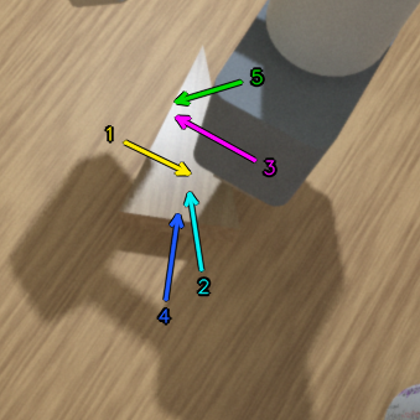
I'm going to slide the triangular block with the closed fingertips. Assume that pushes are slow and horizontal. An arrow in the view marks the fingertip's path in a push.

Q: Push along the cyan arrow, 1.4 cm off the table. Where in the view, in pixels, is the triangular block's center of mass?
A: (185, 167)

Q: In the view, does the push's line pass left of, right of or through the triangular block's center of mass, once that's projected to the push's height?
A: Through it

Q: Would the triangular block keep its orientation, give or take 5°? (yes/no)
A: yes
